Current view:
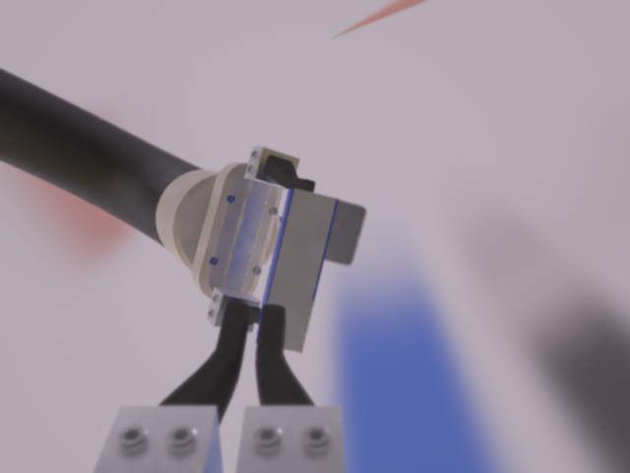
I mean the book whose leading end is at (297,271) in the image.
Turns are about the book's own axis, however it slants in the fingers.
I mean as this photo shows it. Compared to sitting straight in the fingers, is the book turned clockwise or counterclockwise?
Counterclockwise

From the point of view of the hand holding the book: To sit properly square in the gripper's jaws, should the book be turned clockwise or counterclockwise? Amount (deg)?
Counterclockwise, 2 degrees

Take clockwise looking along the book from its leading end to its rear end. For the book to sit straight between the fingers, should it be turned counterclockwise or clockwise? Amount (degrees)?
Clockwise, 2 degrees
